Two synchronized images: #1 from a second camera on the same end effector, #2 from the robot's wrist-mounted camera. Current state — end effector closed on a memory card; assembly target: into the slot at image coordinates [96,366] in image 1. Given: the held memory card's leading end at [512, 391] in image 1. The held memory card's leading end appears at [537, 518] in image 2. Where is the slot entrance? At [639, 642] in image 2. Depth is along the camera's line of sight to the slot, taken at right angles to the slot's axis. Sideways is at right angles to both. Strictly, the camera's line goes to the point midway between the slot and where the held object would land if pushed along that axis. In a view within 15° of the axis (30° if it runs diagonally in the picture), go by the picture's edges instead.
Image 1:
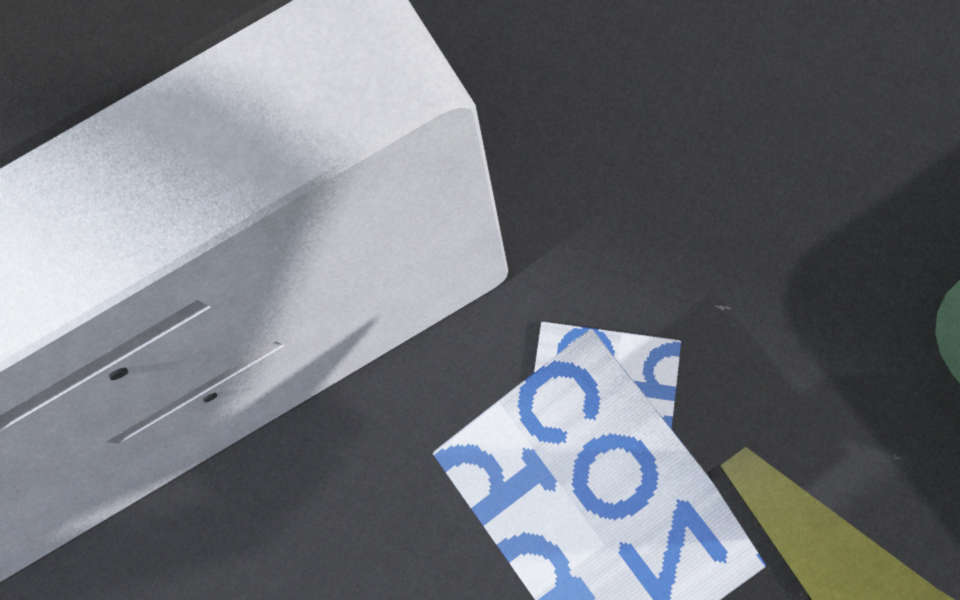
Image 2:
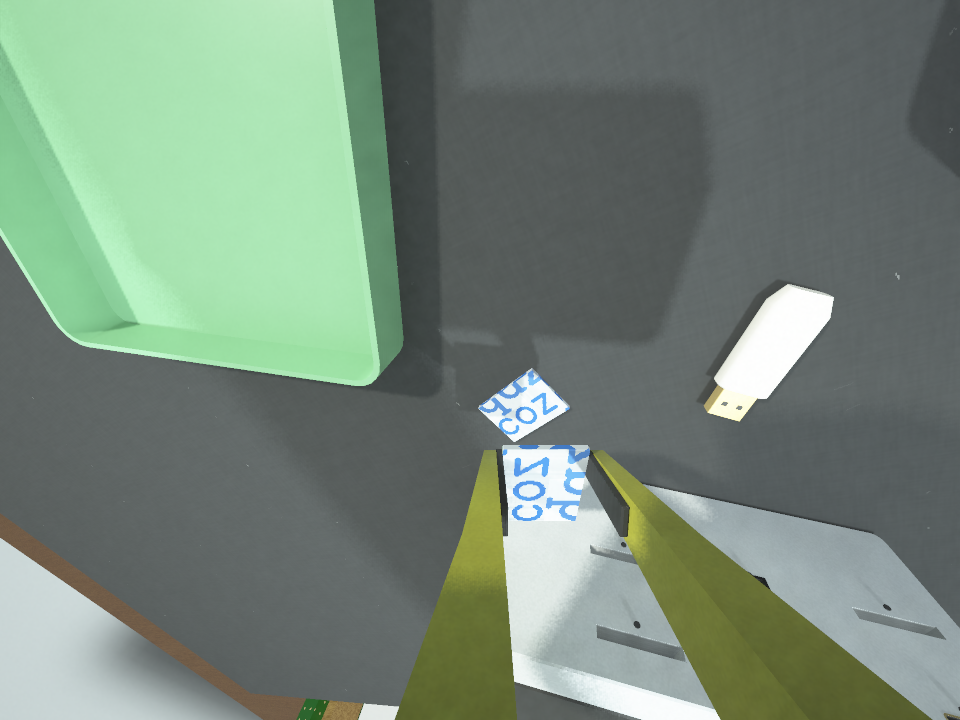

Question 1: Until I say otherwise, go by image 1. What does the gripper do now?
Tilt the memory card's rear end 5.2° left and 3.1° away from the camera, pivoting on its leading end. Twist it 10.8° clockwise, as seen from its rear end. Move the memory card 38.3 mm left and 11.1 mm toward the camera. Then slide it straight in.
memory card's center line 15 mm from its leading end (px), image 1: [589, 495]
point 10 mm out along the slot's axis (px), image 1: [137, 450]
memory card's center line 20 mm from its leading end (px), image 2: [542, 476]
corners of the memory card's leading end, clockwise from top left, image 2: [500, 515], [573, 515], [575, 521], [501, 521]
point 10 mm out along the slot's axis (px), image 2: [650, 626]
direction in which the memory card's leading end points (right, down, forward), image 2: [0.01, 0.86, 0.52]
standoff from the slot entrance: 22.5 mm
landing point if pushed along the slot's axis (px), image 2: [526, 558]
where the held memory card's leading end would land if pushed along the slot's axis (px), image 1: [418, 235]
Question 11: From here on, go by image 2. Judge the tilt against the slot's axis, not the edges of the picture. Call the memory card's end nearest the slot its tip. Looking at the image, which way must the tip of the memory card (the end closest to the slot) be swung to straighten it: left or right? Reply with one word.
left
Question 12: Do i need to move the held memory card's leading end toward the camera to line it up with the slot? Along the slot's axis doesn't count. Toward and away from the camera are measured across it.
yes
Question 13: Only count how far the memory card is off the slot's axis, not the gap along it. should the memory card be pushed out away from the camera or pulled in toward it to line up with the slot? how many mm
pulled in toward the camera, 0.6 mm
